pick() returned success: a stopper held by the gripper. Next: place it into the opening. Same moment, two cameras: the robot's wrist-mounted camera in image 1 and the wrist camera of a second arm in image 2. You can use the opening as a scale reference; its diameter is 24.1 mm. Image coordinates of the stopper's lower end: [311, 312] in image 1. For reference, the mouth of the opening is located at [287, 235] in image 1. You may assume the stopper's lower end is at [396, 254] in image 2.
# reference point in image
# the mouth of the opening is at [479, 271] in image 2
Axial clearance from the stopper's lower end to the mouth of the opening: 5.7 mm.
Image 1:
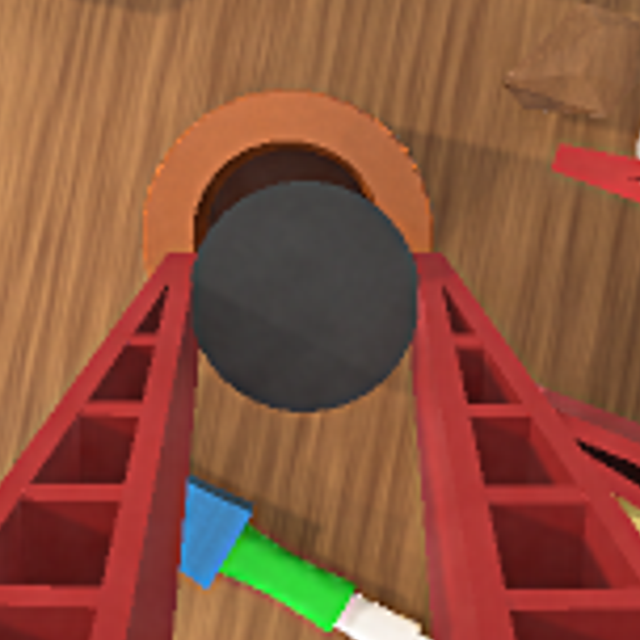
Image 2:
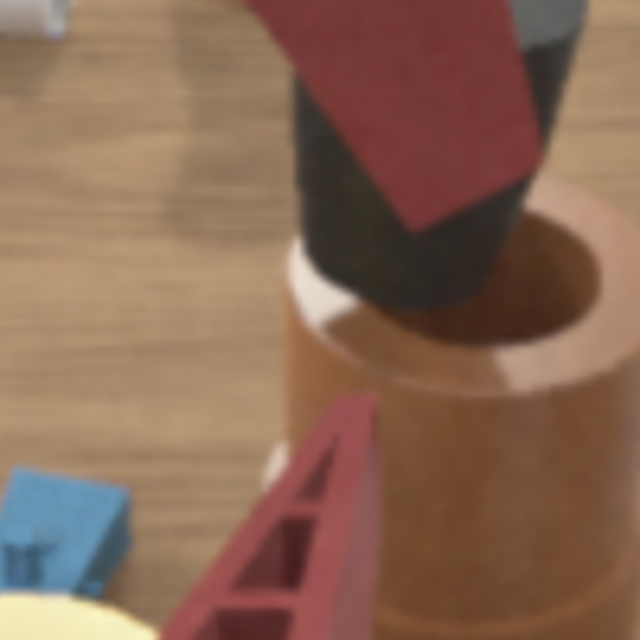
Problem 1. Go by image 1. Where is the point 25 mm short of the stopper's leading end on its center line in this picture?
[305, 298]
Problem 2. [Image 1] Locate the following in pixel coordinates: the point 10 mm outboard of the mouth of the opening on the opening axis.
[285, 235]
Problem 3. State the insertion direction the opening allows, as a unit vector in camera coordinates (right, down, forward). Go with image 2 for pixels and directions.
[-0.06, 0.76, 0.64]
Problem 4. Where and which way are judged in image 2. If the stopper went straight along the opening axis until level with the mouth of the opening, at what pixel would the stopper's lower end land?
[393, 303]
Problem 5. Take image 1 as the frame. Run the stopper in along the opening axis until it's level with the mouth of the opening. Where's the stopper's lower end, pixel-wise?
[311, 310]
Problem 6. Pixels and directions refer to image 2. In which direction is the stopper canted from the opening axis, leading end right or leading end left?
Left
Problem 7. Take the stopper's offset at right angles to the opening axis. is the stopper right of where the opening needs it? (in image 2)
no
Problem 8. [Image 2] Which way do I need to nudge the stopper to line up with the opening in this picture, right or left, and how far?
Right, 7.9 mm
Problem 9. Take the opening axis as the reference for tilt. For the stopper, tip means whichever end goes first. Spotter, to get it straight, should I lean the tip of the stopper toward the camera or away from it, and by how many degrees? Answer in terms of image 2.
Away from the camera, 3.5°
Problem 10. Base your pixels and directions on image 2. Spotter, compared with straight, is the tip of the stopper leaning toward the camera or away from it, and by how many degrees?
Toward the camera, 3.5°
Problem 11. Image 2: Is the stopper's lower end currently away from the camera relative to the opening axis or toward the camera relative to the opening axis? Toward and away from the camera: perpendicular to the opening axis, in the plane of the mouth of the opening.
Toward
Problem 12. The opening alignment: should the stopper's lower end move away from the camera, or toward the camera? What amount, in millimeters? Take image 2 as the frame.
Away, 6.1 mm
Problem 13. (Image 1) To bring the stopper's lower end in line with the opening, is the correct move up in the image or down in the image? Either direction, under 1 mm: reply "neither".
Up
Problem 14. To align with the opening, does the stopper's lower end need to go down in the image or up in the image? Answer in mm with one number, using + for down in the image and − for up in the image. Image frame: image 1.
-9.5
